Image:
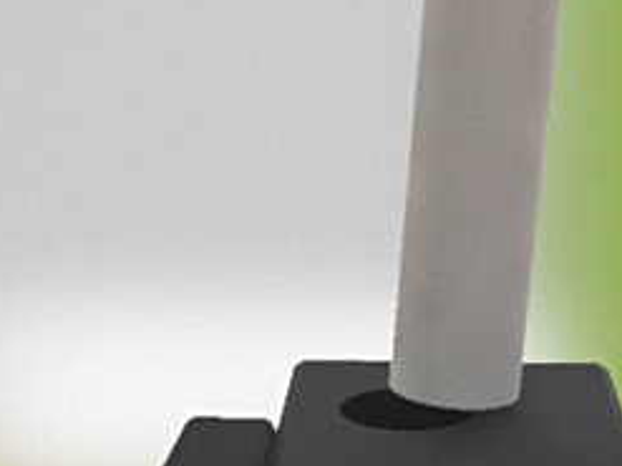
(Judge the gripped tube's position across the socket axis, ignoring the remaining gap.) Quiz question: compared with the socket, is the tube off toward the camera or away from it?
Away from it

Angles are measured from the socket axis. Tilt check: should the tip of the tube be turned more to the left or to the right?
right

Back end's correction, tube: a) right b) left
b

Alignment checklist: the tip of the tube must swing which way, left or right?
right

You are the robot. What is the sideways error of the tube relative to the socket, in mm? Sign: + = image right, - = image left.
+3 mm
